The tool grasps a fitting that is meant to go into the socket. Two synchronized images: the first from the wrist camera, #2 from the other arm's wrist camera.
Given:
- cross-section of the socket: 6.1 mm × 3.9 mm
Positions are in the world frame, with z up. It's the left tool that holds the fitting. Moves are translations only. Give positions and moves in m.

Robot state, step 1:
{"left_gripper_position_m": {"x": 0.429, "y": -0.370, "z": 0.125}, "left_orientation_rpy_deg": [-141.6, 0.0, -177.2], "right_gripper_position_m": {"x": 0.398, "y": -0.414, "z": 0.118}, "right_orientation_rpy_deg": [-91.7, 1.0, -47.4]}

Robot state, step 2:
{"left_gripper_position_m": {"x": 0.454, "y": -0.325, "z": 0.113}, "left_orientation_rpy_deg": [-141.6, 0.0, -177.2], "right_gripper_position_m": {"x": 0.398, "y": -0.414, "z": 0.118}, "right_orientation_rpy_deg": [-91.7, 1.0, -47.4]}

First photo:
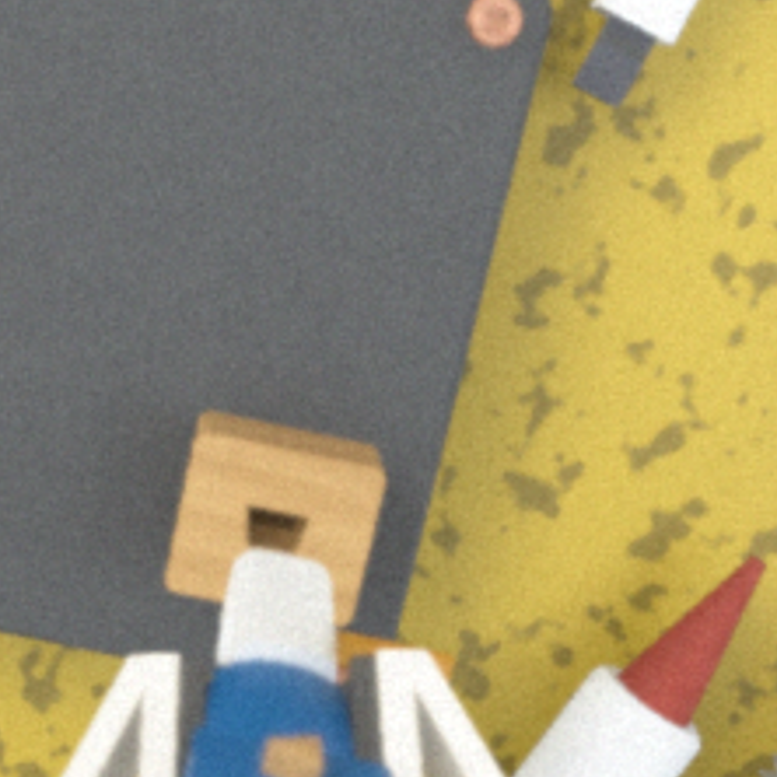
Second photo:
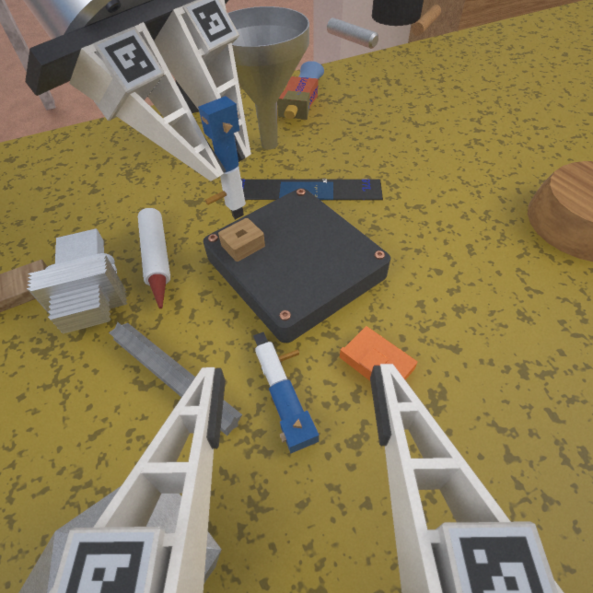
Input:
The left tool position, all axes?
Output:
{"x": 0.454, "y": -0.325, "z": 0.113}

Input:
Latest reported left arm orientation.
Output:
[-141.6, 0.0, -177.2]
